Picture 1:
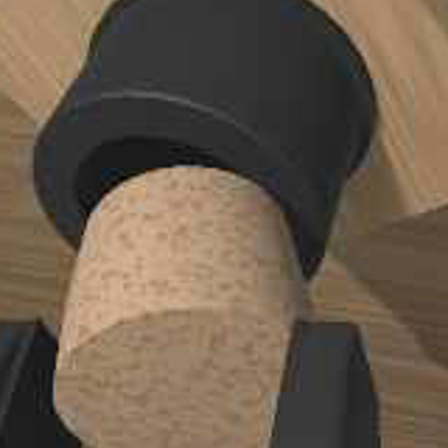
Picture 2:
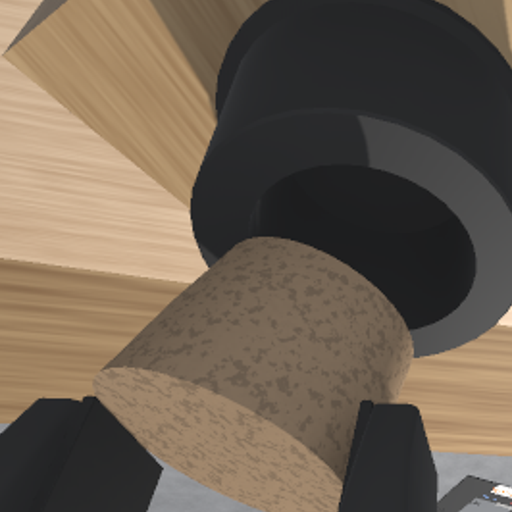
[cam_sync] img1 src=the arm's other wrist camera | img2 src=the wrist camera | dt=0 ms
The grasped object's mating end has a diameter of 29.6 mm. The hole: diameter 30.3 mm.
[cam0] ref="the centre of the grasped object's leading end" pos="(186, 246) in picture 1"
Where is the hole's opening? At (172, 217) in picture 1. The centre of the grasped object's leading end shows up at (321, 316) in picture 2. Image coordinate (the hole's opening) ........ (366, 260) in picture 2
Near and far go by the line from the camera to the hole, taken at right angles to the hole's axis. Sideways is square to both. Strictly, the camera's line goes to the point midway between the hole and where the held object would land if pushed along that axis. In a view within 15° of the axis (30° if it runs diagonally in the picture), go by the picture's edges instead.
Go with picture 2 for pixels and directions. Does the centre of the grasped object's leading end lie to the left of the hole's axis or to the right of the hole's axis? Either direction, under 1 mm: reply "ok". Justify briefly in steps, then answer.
Leading end at (321, 316), hole at (366, 260)
Gap along the axis ≈ 7.6 mm
Pushed straight in, it lands at (329, 276)
Its miss has a component of 33.9 px left
Scale that way ≈ 7.58 px/mm
Offset = 33.9 / 7.58 = 4.5 mm
Final answer: left

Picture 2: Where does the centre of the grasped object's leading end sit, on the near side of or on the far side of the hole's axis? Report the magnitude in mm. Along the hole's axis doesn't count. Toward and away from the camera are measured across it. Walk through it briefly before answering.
Picture 2: leading end at (321, 316), hole at (366, 260)
Picture 1: leading end at (186, 246), hole at (172, 217)
Let g be the gap along the axis, d the offset away from picture 2's camera, and s the offset to the right in picture 2
s ≈ -4.5 mm
In picture 2 it looks 8.6 mm out along the axis: 0.7 g + 0.72 d + 0.02 s = 8.6
In picture 1 it looks 2.6 mm out along the axis: 0.8 g - 0.58 d + 0.14 s = 2.6
Solving: g = 7.5 mm, d = 4.8 mm
Final answer: far side, 4.8 mm
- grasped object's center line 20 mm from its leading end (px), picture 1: (190, 376)
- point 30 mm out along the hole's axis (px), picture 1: (97, 408)
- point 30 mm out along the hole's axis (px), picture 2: (337, 444)
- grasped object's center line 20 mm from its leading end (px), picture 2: (241, 435)
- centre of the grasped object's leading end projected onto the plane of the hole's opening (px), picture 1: (204, 202)
